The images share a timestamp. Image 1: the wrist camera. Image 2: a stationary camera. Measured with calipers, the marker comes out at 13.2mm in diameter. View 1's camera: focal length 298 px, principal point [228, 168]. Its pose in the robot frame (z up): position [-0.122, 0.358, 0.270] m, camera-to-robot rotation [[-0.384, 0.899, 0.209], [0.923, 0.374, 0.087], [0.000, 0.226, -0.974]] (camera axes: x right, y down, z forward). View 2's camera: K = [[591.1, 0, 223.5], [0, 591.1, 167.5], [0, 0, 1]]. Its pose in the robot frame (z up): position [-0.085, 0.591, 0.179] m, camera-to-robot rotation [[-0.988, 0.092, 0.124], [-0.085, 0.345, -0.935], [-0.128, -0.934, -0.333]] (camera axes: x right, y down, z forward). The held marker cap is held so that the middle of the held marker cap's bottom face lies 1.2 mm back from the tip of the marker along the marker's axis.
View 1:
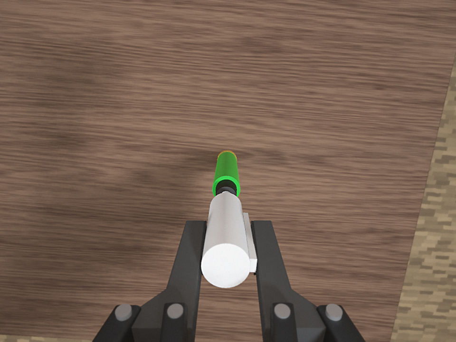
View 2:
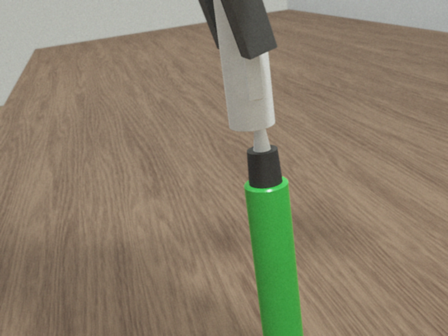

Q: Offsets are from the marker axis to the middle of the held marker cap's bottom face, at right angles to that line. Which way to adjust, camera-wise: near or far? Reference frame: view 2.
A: Far.
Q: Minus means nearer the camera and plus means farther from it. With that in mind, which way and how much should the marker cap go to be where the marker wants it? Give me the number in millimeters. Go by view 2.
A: +1 mm
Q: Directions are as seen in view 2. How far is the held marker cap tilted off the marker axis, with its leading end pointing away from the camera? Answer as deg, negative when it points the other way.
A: 1
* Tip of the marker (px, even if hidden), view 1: [225, 201]
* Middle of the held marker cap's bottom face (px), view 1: [225, 207]
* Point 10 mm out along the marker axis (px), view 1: [225, 208]
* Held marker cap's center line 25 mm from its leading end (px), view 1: [225, 226]
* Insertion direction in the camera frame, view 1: [0.00, -0.23, 0.97]
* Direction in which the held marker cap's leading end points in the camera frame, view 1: [-0.01, -0.23, 0.97]
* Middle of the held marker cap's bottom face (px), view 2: [252, 125]
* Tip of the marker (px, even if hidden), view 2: [259, 126]
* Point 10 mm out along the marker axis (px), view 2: [256, 100]
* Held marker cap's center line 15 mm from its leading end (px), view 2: [247, 85]
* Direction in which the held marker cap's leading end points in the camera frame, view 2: [0.13, 0.93, 0.34]
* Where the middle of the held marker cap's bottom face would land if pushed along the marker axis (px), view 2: [252, 128]
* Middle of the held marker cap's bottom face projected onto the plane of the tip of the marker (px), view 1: [225, 206]
